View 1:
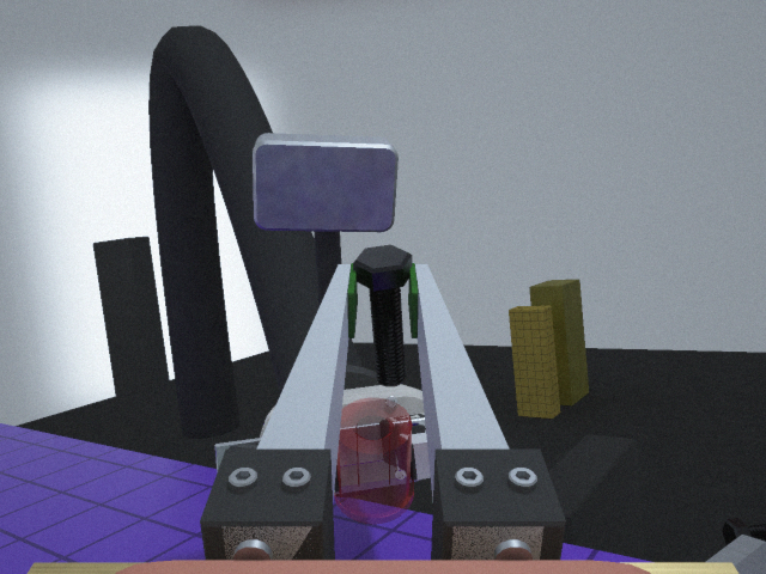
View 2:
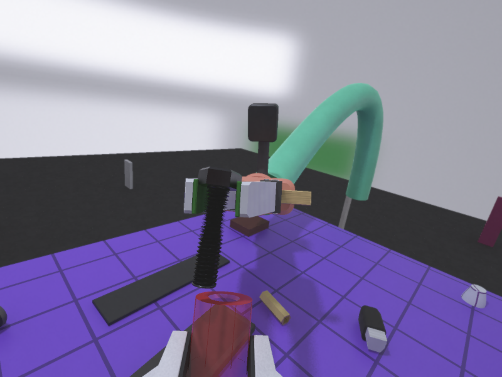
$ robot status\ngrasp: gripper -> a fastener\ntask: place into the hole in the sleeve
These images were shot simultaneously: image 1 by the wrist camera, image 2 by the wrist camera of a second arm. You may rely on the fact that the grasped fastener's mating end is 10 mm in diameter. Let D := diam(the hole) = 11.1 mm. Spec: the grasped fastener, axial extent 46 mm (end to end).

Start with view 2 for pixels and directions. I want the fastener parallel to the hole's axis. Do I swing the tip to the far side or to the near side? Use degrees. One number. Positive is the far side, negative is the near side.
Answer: -4
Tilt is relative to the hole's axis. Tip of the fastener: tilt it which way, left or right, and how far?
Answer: 3° to the right
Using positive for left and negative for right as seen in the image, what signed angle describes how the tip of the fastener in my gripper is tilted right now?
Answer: 3°
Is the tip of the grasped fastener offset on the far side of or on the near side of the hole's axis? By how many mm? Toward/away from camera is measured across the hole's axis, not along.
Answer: 12.5 mm to the near side
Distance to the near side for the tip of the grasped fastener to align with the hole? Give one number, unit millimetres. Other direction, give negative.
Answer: -12.5
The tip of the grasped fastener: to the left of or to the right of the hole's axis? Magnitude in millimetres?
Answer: 8.9 mm left
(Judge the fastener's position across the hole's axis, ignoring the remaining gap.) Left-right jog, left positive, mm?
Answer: -8.9 mm
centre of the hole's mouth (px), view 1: (373, 424)
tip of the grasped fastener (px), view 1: (391, 378)
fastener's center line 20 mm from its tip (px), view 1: (387, 328)
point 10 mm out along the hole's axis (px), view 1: (373, 401)
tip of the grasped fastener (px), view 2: (203, 285)
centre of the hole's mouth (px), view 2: (224, 297)
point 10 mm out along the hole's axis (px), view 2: (226, 273)
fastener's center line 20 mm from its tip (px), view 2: (211, 234)
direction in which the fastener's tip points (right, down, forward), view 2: [-0.13, 0.98, -0.12]
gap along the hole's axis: 7.0 mm
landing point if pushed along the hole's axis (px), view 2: (201, 304)
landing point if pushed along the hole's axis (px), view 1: (391, 394)
